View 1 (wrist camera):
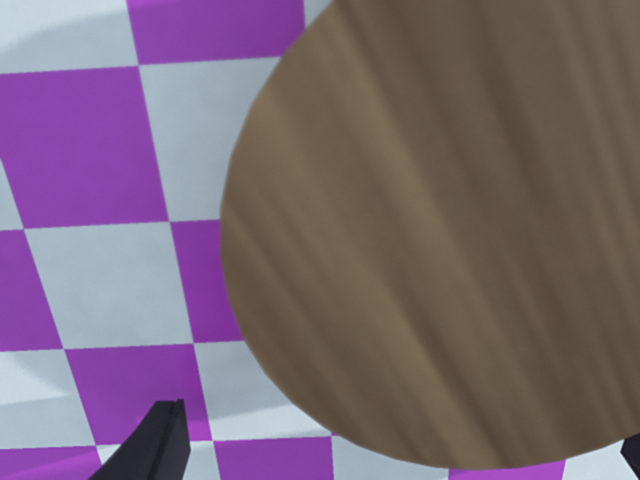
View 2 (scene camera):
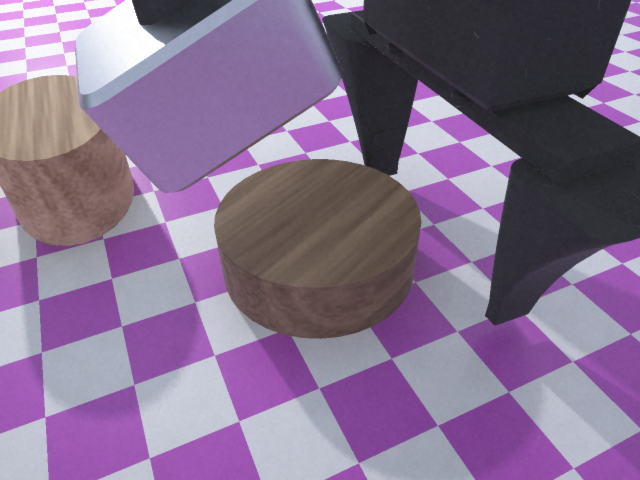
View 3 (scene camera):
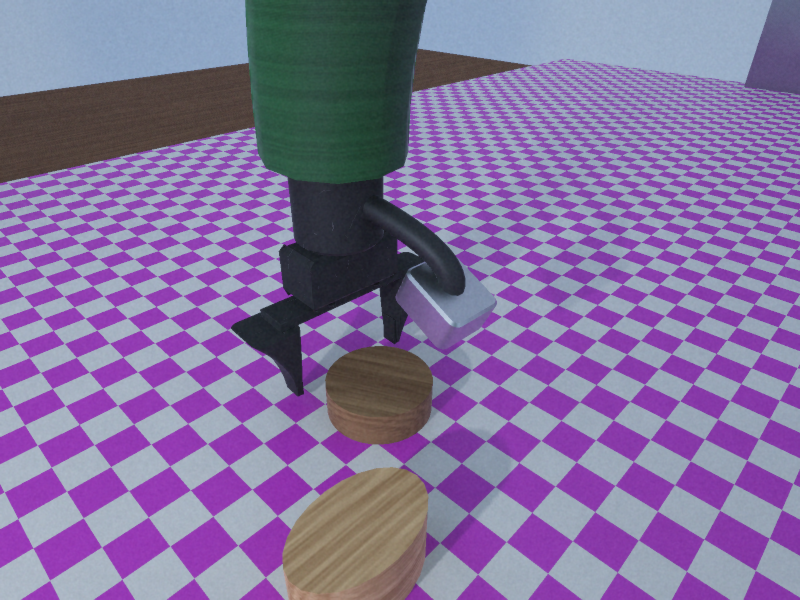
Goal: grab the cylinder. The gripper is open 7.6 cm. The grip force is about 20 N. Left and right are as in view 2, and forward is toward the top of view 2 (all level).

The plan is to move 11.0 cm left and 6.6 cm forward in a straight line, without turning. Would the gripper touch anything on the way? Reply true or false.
true
